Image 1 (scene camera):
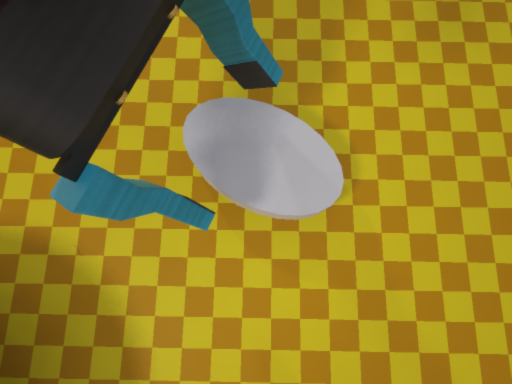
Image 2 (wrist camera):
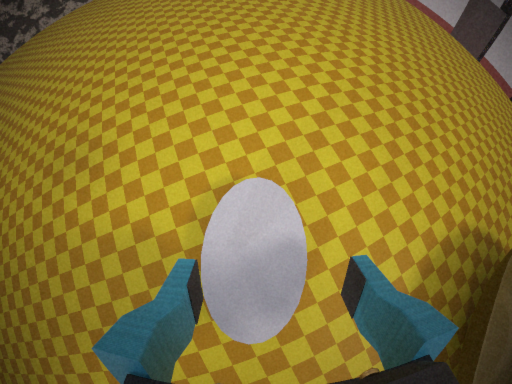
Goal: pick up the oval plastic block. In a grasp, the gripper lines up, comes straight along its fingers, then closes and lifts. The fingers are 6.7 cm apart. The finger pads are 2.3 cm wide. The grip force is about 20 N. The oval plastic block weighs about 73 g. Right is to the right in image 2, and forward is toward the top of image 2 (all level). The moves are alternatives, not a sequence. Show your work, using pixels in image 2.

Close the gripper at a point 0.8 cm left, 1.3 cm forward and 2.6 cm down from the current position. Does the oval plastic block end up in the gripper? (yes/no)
Open fingertips: (197, 256) and (314, 256)
Their height above the table: 1.4 cm
Way in: clear.
The fingers overlap it by 1.6 cm from their tips.
Width at the pads: 5.8 cm
Once gripped, the pads press on it head-on.
Weight: about 73 g
Center of mass: (254, 259)
The pads can hold that.
Answer: yes

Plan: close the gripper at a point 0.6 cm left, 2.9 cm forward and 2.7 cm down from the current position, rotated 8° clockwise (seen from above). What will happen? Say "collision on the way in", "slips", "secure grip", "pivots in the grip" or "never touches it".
Open fingertips: (203, 222) and (315, 236)
Their height above the table: 1.3 cm
Way in: clear.
The fingers overlap it by 1.6 cm from their tips.
Width at the pads: 5.8 cm
Once gripped, the pads press on it head-on.
Weight: about 73 g
Center of mass: (254, 259)
The pads can hold that.
Answer: secure grip

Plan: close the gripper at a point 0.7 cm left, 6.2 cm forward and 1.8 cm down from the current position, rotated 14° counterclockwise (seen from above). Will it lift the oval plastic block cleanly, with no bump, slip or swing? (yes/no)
Open fingertips: (204, 185) and (310, 161)
Their height above the table: 2.2 cm
Way in: clear.
The fingers overlap it by 0.5 cm from their tips.
They meet a corner or a slope.
That's too steep for friction to hold.
Answer: no
